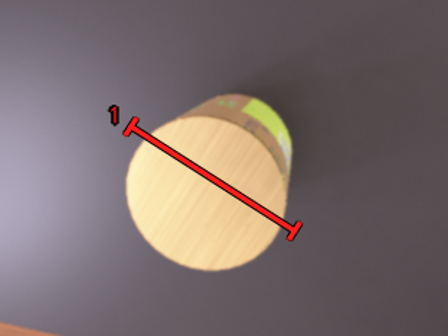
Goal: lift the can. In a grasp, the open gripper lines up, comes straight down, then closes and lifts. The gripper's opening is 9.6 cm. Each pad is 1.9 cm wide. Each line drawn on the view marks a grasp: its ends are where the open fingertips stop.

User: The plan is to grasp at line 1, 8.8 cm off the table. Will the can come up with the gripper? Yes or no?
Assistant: Yes
